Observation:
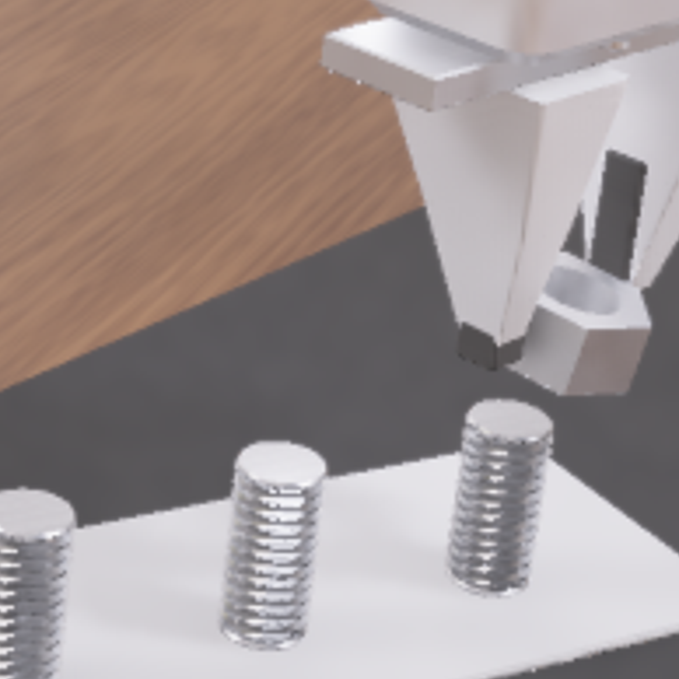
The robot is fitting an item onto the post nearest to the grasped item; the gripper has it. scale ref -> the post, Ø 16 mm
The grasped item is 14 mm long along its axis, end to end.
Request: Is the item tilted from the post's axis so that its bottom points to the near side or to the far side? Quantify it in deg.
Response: 1 degree to the far side
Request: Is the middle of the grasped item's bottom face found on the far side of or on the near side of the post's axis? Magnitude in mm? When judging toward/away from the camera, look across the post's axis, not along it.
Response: 4.2 mm to the far side
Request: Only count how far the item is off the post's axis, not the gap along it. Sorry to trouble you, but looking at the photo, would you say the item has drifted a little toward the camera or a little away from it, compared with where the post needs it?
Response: away
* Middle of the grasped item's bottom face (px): (552, 355)
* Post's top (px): (510, 418)
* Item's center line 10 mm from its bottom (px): (570, 307)
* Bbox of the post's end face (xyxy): [470, 399, 551, 438]
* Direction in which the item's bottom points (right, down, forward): [-0.27, 0.91, 0.32]
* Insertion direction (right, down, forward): [-0.11, 0.95, 0.28]
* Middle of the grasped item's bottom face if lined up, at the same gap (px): (519, 360)
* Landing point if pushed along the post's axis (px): (543, 413)
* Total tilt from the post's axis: 10 degrees
